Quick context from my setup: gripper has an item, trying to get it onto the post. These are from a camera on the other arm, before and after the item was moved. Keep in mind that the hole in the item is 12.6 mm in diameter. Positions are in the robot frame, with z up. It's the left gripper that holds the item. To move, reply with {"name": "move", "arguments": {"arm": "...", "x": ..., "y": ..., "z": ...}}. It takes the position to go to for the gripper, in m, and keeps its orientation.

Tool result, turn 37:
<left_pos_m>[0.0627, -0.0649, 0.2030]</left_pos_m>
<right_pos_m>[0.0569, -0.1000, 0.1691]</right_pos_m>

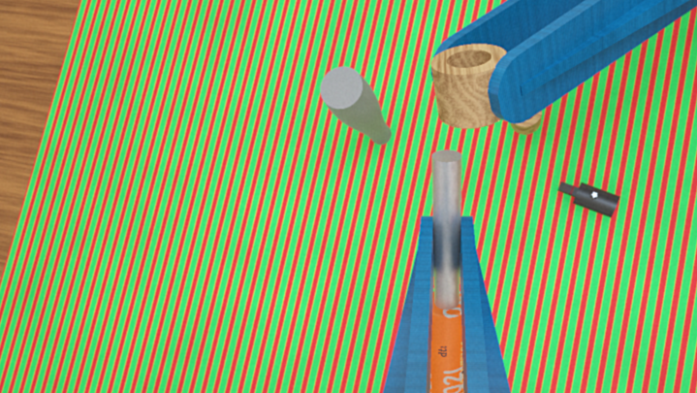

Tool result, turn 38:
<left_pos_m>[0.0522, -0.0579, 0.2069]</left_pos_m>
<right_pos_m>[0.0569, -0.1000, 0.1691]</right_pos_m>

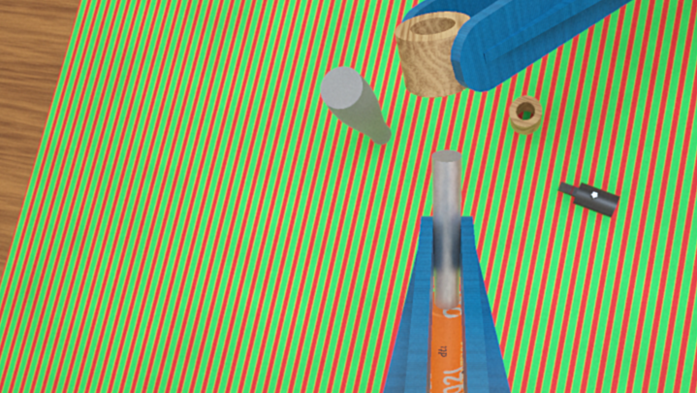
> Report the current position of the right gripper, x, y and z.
[0.0569, -0.1000, 0.1691]
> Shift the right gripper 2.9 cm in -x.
{"name": "move", "arguments": {"arm": "right", "x": 0.0279, "y": -0.1000, "z": 0.1691}}
